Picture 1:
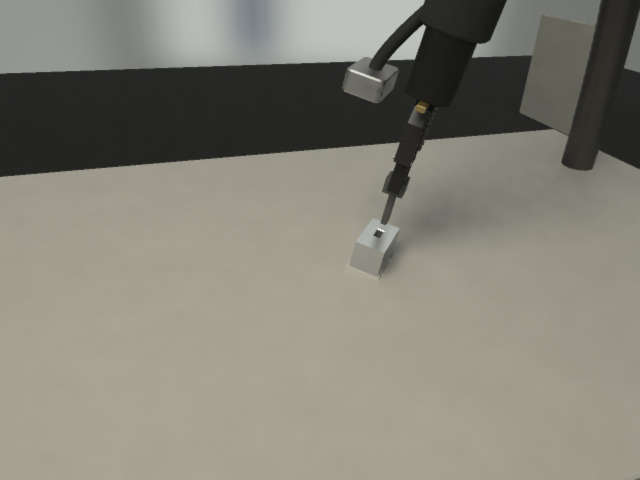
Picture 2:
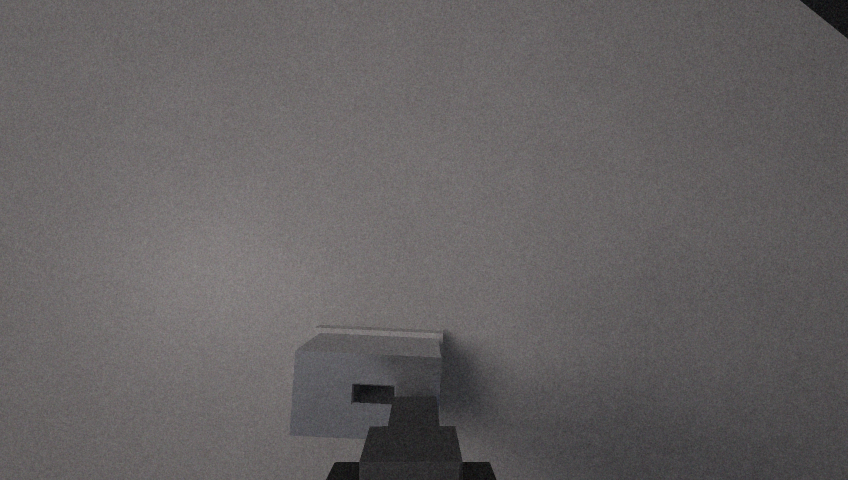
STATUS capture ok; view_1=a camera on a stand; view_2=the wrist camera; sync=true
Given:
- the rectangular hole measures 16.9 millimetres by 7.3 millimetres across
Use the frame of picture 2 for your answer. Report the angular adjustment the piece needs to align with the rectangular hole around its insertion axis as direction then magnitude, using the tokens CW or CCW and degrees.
CW 3
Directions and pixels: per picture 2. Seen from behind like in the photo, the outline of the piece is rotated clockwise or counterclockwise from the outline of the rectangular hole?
counterclockwise
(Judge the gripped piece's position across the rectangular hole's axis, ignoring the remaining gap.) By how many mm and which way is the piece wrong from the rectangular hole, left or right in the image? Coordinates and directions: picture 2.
17.0 mm right
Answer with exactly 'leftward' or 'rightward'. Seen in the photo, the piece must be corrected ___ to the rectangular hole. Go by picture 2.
leftward
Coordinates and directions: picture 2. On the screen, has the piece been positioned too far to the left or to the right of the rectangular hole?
It has been positioned too far to the right.
